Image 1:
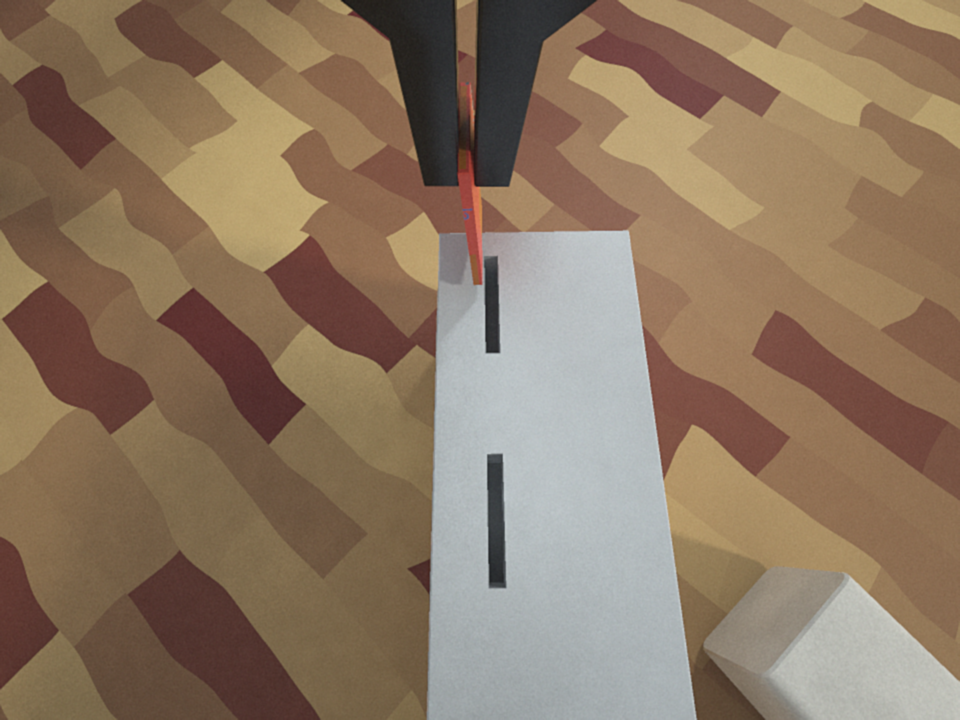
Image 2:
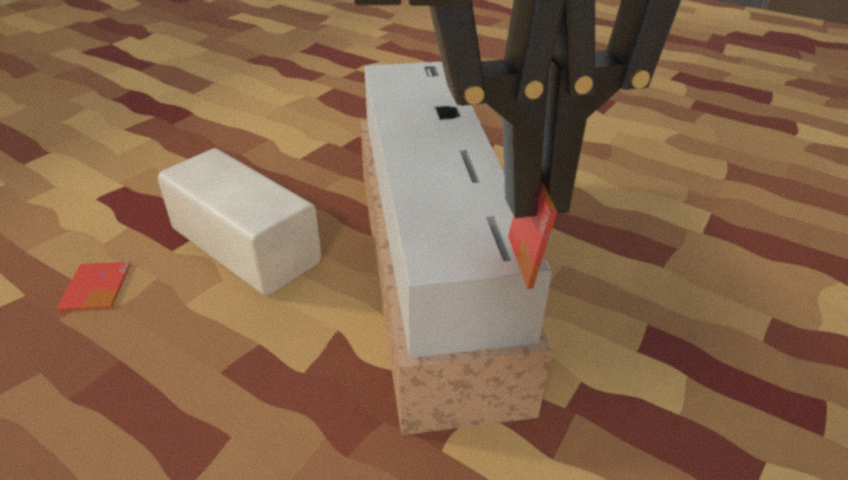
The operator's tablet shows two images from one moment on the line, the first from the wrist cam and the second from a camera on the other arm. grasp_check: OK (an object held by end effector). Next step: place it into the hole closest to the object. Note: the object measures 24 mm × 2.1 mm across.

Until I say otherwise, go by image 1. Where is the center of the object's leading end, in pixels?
(477, 244)
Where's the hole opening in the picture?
(491, 302)
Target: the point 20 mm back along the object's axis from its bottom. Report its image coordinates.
(470, 178)
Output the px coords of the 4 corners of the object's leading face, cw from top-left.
(473, 206), (481, 206), (482, 285), (473, 285)
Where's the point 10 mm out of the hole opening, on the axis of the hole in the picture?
(492, 280)
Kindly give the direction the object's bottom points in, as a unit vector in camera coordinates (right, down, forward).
[0.07, 0.43, 0.90]
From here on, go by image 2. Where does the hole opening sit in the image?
(498, 237)
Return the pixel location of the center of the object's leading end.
(520, 261)
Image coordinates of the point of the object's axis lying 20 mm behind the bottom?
(532, 215)
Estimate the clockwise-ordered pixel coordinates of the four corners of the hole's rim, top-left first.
(485, 216), (494, 215), (513, 260), (503, 261)
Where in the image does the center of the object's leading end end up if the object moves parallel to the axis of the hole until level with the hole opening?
(519, 265)
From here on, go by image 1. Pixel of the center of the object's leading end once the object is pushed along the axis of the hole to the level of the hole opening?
(477, 247)
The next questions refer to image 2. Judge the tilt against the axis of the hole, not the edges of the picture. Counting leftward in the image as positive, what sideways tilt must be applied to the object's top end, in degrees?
5°
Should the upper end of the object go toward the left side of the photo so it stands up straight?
Yes
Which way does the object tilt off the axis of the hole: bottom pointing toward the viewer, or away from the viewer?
Away
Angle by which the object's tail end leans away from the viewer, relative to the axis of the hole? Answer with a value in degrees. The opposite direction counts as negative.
-4
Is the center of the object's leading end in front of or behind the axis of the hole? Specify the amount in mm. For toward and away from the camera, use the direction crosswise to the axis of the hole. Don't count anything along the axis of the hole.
In front, 13.1 mm
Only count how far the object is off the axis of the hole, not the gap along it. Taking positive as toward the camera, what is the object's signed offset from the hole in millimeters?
+13.1 mm
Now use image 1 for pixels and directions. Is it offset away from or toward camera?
Away
